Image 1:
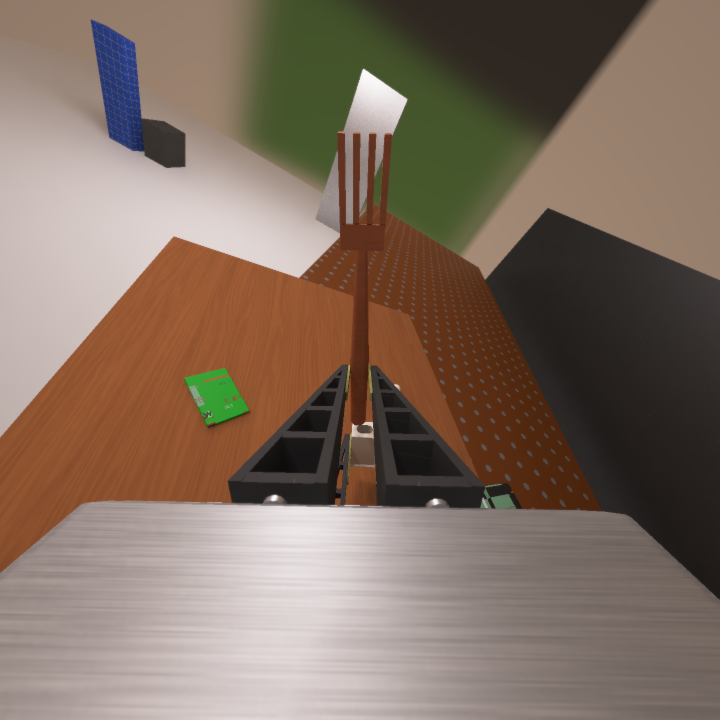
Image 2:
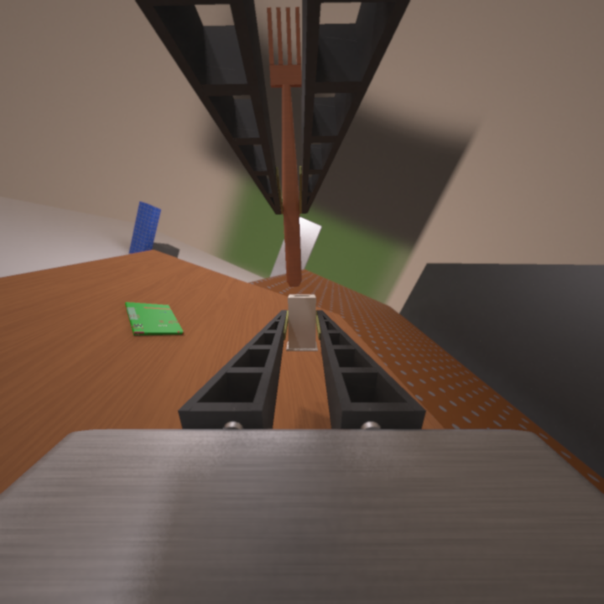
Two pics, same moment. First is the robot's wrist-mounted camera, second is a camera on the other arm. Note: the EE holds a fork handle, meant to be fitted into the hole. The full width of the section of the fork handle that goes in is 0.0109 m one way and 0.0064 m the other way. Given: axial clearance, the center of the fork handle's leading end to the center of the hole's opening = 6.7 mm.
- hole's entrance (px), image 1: [364, 429]
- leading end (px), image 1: [358, 423]
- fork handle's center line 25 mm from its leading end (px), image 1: [358, 400]
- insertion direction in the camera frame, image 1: [-0.05, 0.79, 0.61]
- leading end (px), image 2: [294, 286]
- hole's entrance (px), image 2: [302, 295]
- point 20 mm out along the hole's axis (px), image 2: [302, 267]
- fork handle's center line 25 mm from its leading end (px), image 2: [292, 249]
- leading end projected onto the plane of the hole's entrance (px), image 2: [294, 295]
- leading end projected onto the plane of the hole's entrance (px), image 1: [357, 429]
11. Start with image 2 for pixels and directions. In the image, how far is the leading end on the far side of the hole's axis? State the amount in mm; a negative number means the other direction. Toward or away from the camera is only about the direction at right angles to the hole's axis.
-0.3
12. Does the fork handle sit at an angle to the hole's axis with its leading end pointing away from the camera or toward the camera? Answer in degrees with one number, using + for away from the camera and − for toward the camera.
1
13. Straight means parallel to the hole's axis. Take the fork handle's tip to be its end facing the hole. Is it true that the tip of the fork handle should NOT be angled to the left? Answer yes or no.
no
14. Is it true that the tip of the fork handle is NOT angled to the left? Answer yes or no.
yes
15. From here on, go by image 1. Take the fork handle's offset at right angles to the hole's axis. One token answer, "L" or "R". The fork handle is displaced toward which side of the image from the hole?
L
